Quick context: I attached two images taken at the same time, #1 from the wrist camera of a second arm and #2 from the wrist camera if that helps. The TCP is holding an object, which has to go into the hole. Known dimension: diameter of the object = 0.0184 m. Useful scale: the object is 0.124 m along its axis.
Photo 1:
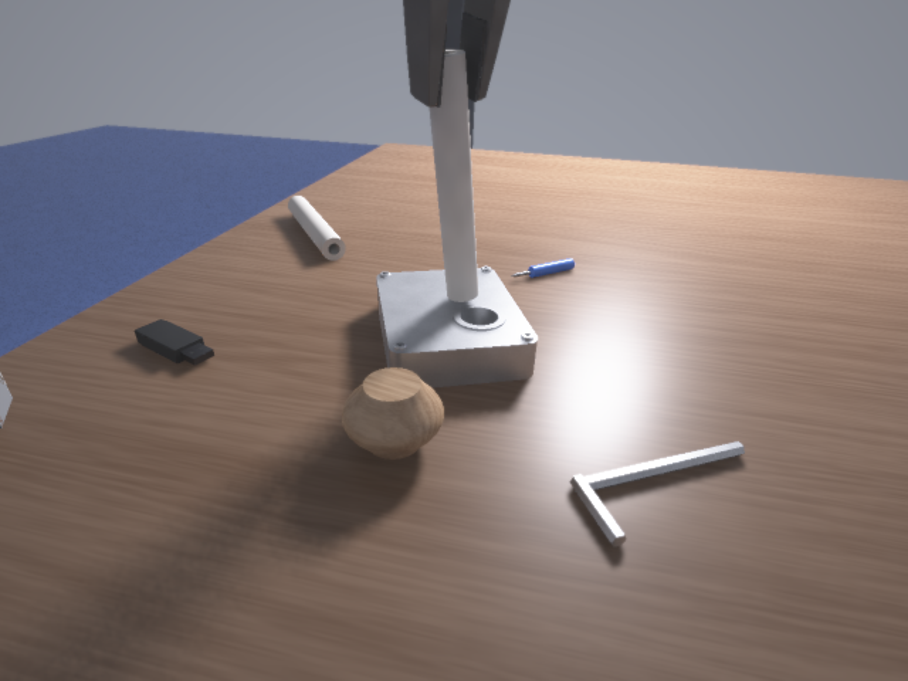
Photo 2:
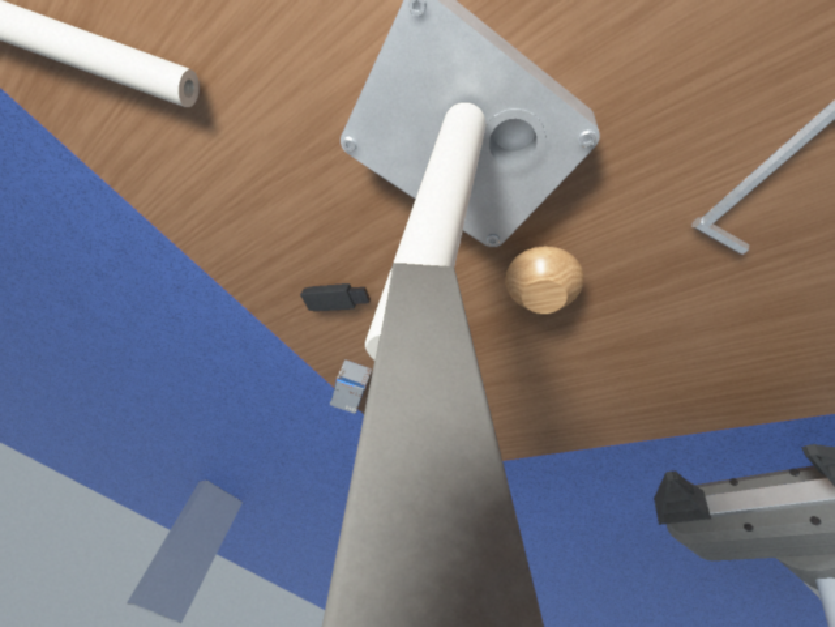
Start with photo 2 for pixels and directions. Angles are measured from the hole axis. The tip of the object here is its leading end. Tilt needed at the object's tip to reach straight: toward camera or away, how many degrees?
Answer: Away, 7°
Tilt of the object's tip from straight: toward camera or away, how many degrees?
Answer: Toward, 7°
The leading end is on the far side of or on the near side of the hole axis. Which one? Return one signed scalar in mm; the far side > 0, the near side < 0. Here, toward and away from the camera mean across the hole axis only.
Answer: -5
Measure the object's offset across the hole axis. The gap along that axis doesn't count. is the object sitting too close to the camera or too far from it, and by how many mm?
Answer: too close to the camera, 5 mm
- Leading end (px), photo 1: (462, 293)
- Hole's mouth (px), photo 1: (479, 316)
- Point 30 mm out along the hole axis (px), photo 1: (482, 264)
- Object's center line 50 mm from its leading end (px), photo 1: (456, 211)
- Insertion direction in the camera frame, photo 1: [-0.03, 0.86, 0.51]
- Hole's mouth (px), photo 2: (512, 142)
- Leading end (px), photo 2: (464, 124)
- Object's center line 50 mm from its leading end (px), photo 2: (446, 189)
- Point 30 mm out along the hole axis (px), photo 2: (509, 171)
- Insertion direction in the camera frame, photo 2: [0.20, -0.67, 0.71]
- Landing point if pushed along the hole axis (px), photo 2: (465, 121)
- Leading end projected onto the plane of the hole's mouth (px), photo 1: (462, 298)
